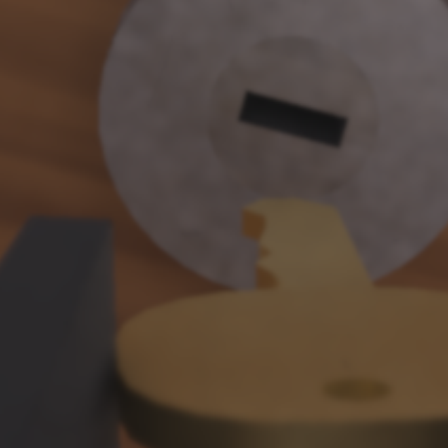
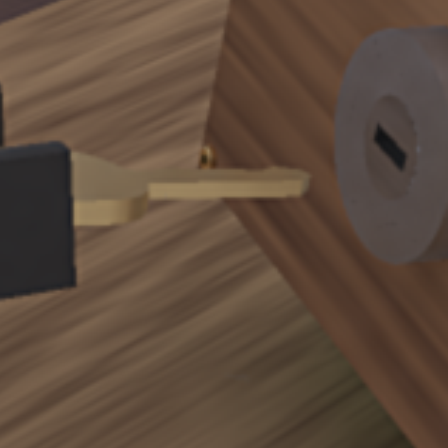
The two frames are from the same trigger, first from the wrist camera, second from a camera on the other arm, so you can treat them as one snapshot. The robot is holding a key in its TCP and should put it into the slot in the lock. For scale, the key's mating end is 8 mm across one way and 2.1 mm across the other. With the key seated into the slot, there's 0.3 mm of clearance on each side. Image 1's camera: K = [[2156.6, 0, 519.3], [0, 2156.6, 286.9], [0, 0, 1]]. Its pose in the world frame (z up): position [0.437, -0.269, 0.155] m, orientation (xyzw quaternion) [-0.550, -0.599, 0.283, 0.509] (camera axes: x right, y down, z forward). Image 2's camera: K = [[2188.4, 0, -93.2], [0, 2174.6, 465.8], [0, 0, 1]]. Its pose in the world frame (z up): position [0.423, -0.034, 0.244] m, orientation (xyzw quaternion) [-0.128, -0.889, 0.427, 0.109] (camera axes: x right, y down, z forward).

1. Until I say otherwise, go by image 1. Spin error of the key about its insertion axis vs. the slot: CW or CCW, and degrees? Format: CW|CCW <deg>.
CCW 15
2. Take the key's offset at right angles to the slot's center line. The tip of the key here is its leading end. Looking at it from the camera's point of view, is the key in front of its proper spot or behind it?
behind
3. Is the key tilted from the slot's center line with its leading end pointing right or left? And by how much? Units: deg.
6 deg left
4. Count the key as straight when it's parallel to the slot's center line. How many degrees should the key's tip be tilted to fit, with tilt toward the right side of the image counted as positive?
6°
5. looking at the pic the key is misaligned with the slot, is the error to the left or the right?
to the left
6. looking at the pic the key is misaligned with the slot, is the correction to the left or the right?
to the right
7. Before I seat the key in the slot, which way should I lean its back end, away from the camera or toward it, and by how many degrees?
Away from the camera, by 6 degrees.
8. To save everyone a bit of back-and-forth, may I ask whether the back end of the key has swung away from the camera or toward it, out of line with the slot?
Toward
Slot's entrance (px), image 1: (293, 119)
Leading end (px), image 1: (278, 211)
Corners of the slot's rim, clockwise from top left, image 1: (245, 89), (348, 117), (339, 148), (237, 121)
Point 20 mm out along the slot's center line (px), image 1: (291, 199)
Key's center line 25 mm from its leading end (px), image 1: (313, 302)
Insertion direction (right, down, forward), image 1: [-0.09, -0.36, 0.93]
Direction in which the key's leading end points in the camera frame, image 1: [-0.20, -0.27, 0.94]
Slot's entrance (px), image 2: (390, 147)
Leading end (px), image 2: (303, 180)
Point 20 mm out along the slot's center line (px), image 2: (253, 159)
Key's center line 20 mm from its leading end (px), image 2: (173, 182)
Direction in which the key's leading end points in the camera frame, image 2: [0.91, -0.07, 0.40]
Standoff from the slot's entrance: 11.9 mm
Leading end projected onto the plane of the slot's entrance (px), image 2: (383, 173)
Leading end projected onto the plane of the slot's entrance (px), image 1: (280, 163)
